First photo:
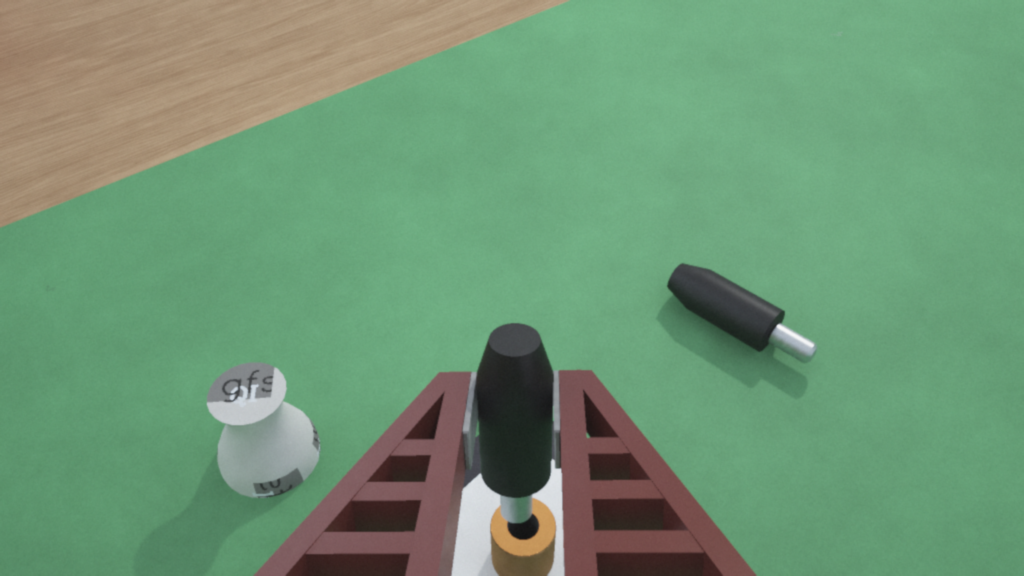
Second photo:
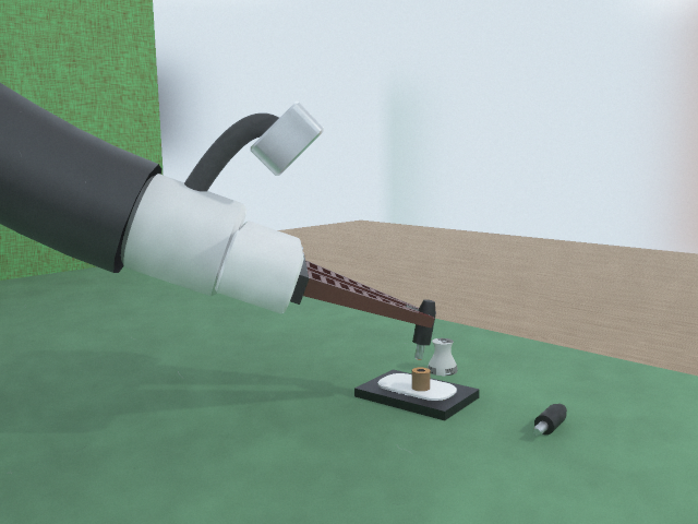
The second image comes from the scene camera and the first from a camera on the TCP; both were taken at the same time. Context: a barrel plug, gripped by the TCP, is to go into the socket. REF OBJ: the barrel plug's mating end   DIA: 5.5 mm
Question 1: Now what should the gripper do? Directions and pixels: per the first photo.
Tilt the barrel plug's top 10° closer to the camera, pivoting on its tip. Shift the barrel plug 1.2 mm right and 1.6 mm farther from the camera. Then slide it straight in.
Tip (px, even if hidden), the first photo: (516, 513)
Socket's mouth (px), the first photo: (523, 525)
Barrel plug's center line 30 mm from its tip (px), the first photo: (515, 384)
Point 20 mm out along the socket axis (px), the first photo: (524, 465)
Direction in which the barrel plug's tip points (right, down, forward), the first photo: [0.01, 0.81, 0.59]
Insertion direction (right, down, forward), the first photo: [0.00, 0.69, 0.72]
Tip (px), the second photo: (418, 359)
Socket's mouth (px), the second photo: (421, 370)
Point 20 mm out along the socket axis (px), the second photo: (421, 340)
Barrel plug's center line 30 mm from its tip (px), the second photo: (426, 314)
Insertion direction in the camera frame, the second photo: [0.01, 0.98, 0.17]
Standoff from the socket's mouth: 7.2 mm
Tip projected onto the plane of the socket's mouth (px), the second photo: (418, 369)
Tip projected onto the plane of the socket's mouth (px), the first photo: (516, 533)

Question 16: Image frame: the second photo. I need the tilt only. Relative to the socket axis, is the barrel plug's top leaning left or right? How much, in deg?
Right, 10°

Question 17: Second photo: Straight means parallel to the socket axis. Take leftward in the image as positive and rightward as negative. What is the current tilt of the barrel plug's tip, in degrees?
10°
